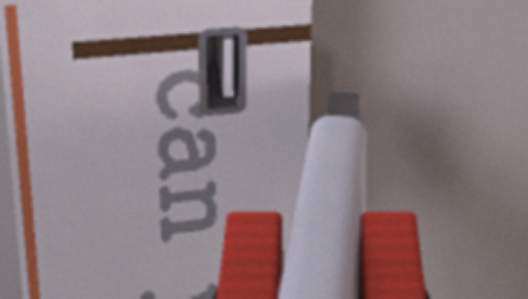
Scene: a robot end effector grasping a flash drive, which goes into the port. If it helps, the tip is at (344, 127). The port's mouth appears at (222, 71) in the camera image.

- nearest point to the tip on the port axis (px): (223, 76)
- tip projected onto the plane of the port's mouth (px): (343, 122)
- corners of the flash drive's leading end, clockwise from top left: (329, 91), (359, 92), (359, 163), (330, 162)
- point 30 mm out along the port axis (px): (246, 211)
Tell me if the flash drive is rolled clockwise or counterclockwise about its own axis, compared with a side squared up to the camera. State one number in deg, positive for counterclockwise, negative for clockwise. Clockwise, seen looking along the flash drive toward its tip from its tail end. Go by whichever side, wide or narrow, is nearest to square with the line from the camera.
7
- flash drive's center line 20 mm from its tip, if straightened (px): (377, 218)
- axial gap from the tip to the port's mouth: 1.3 mm
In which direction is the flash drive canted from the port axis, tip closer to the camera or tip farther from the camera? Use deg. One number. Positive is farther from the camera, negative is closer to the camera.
9
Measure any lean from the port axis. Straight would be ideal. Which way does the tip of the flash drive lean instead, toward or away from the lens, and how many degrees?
Away from the lens, 9°
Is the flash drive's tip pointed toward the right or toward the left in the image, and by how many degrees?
Toward the right, 15°
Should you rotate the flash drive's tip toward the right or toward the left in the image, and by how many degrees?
Toward the left, 15°
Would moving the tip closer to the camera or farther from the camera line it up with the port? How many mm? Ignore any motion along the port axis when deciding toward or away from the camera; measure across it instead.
14.8 mm closer
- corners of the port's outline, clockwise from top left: (205, 35), (239, 33), (239, 106), (206, 109)
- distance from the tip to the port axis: 21.4 mm
